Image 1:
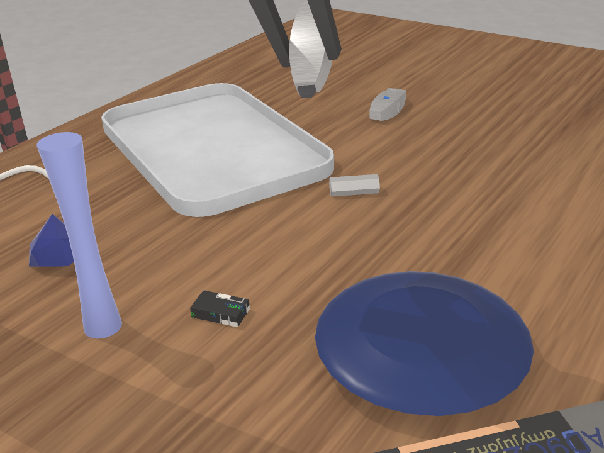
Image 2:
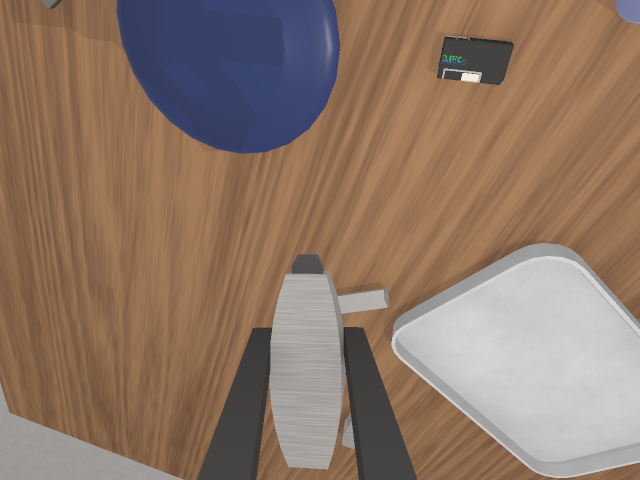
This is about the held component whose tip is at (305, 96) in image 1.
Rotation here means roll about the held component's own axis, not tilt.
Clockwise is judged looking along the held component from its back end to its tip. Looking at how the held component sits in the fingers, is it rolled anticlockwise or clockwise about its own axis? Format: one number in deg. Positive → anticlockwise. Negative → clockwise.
+9
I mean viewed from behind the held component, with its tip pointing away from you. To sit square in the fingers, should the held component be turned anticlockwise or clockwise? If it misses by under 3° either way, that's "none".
clockwise
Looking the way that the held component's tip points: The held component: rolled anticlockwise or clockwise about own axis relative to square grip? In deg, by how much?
anticlockwise, 9°
